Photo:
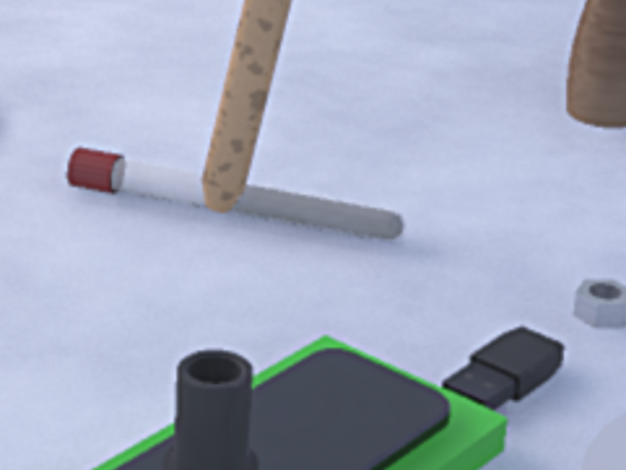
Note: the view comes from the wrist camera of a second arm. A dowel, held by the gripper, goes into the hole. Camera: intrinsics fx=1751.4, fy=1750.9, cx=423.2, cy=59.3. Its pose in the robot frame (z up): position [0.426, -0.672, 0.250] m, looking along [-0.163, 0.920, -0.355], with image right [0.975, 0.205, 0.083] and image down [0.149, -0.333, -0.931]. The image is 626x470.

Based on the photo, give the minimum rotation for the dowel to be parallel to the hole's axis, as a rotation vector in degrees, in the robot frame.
[-3, -11, 0]

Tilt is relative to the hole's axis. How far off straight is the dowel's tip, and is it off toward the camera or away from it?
7°, away from the camera

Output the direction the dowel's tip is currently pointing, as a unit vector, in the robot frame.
[-0.19, 0.06, -0.98]

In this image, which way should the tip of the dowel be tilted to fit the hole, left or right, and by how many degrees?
Right, 9 degrees

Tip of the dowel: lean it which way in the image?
Right
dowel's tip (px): (218, 204)
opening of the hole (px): (215, 367)
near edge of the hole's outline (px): (214, 381)
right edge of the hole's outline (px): (241, 368)
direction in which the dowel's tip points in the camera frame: [-0.25, 0.86, 0.43]
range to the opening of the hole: 32.7 cm
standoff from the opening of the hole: 33 mm
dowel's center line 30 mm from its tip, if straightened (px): (225, 45)
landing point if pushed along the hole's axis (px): (210, 367)
